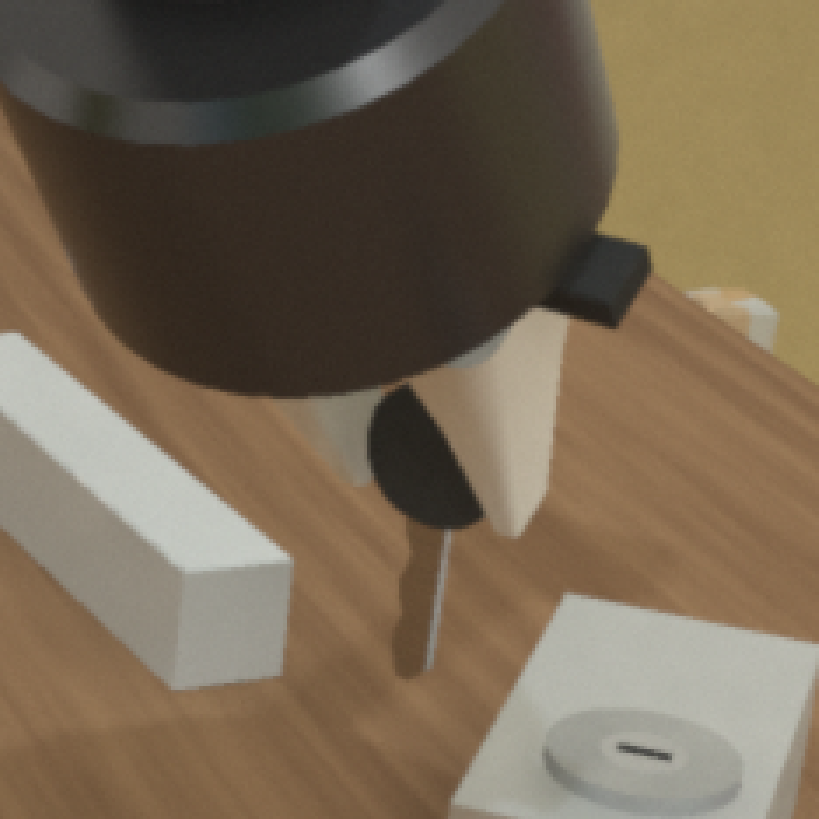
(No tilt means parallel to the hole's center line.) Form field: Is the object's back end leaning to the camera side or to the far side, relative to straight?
The back end leans 6° to the camera side.
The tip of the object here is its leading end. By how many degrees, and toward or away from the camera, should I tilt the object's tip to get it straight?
6 degrees, toward the camera.
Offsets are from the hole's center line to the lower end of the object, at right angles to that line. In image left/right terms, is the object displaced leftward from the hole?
Yes
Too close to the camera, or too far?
Too far.
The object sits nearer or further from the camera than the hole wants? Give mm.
Further, 12.8 mm.
